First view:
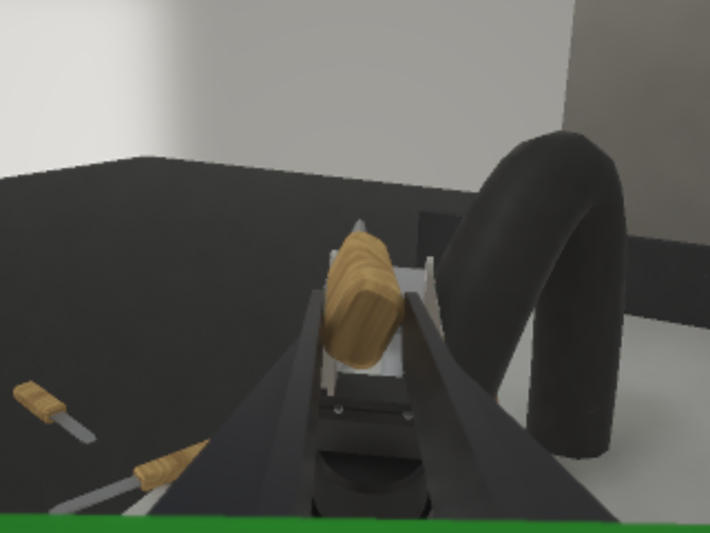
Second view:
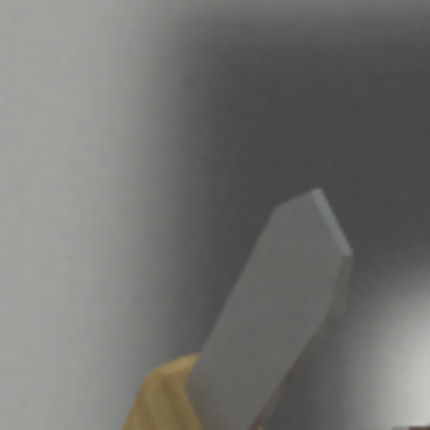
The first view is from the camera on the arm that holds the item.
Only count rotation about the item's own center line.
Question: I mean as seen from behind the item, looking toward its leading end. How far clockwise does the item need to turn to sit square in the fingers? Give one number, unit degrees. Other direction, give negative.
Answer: -26
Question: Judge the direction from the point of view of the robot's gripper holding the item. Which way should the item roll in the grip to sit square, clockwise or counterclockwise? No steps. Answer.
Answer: counterclockwise
